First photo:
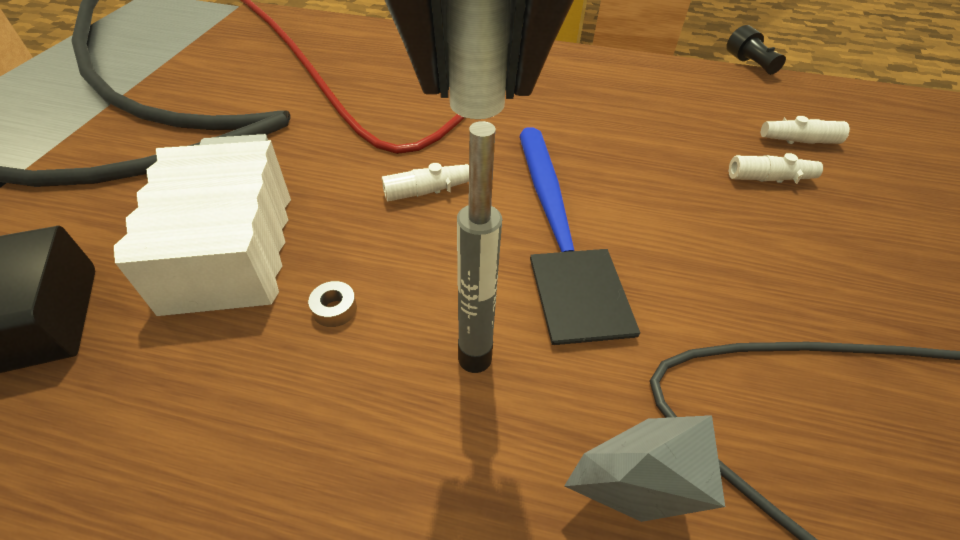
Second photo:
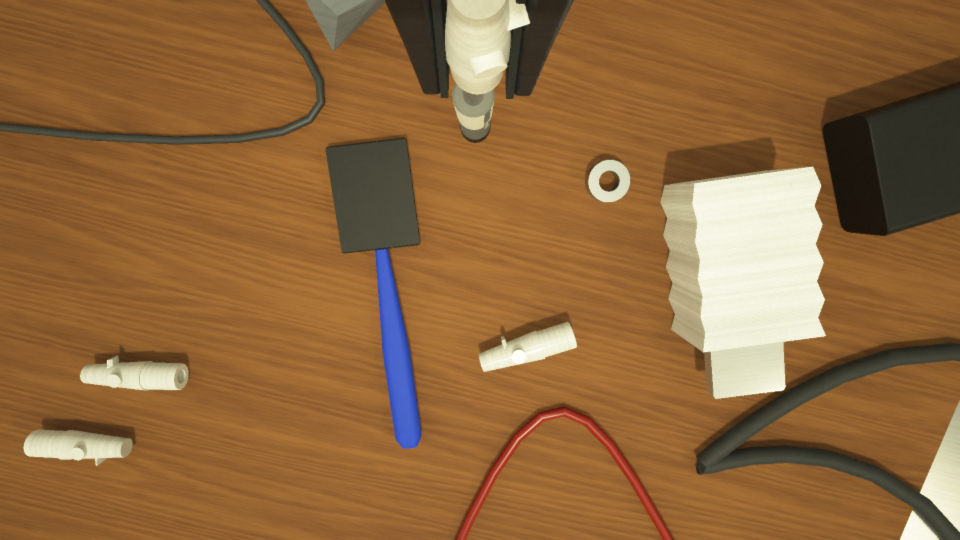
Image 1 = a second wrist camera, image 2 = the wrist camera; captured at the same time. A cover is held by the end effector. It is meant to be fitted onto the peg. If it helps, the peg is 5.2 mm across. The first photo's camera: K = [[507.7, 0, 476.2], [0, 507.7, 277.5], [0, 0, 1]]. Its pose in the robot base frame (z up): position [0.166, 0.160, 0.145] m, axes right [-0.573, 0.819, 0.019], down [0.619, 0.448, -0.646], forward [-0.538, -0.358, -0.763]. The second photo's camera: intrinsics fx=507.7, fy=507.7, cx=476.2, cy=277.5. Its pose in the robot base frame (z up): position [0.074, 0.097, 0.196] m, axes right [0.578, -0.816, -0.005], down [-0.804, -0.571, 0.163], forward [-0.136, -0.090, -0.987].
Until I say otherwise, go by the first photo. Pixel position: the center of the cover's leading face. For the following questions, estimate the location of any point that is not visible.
(477, 104)

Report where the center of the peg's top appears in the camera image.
(482, 128)

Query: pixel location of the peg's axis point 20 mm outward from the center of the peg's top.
(485, 25)

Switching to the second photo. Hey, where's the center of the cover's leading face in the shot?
(477, 66)

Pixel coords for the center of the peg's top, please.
(471, 73)

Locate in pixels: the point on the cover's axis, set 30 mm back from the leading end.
(478, 9)

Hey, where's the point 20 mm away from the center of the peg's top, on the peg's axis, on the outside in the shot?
(470, 44)

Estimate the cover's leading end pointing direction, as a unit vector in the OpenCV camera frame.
[0.00, -0.15, 0.99]

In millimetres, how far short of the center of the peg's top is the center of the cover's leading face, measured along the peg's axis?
5.3 mm

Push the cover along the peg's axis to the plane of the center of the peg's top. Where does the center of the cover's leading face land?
(477, 73)

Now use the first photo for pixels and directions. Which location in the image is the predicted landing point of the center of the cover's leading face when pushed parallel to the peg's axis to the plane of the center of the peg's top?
(476, 128)

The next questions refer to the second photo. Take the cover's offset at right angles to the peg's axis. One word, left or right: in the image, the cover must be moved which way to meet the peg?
left

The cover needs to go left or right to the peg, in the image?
Left

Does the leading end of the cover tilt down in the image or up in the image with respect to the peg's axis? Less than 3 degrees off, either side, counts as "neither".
neither

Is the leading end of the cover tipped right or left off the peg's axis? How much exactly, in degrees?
0 degrees

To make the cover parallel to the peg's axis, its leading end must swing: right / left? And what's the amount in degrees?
0 degrees
